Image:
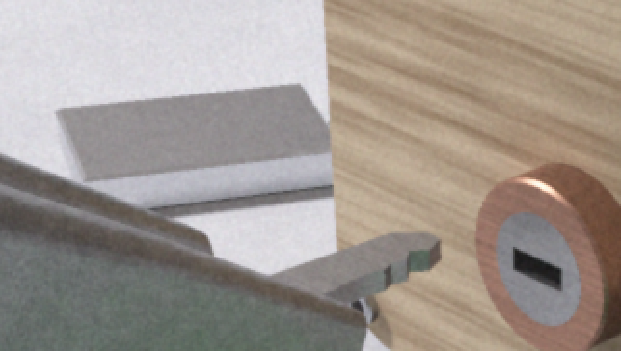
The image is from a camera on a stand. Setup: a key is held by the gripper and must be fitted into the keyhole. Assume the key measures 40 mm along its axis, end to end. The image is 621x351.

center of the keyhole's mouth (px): (537, 269)
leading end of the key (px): (434, 246)
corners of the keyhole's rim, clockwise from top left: (513, 246), (562, 269), (562, 292), (513, 269)
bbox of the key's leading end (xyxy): [427, 232, 441, 259]
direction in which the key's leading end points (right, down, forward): [0.65, -0.33, 0.68]
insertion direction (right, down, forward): [0.64, -0.36, 0.67]
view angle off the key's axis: 53°
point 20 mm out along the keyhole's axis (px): (404, 327)
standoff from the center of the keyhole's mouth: 0.69 cm
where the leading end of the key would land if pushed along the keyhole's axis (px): (478, 227)
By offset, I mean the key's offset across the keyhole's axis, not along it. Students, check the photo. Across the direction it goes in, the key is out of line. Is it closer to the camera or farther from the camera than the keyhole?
Farther
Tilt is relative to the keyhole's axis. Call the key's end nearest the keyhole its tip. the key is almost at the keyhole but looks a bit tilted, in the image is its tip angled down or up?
its tip is angled down.
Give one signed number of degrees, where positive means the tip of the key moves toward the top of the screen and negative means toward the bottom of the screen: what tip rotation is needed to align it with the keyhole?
2
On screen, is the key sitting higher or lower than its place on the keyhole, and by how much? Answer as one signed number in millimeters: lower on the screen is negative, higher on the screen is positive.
+7.0 mm
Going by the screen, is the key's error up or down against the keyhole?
The error is up on the screen.
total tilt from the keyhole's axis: 2°
